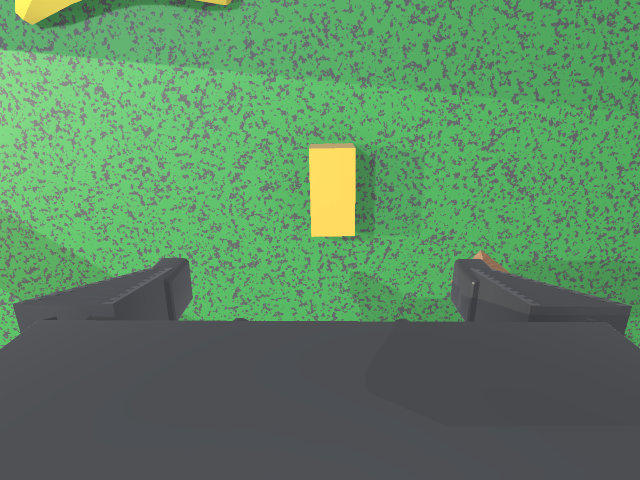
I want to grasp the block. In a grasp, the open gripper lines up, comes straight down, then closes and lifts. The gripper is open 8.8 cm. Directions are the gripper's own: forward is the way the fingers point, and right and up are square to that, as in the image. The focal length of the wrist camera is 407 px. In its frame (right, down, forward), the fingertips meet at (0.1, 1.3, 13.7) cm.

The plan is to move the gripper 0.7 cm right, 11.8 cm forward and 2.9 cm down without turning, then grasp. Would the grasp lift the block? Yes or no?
No

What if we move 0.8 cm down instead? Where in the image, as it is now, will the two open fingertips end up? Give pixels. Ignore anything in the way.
(193, 301) and (449, 302)

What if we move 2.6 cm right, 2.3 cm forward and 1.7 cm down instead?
(275, 295) and (493, 295)

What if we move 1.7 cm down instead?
(196, 323) and (446, 324)

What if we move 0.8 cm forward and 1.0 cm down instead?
(200, 296) and (442, 297)

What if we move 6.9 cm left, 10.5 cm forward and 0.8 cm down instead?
(130, 218) and (279, 219)

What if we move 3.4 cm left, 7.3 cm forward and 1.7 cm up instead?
(164, 186) and (342, 186)

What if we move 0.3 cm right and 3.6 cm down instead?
(208, 368) and (449, 369)

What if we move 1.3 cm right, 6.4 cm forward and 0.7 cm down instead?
(258, 238) and (437, 238)
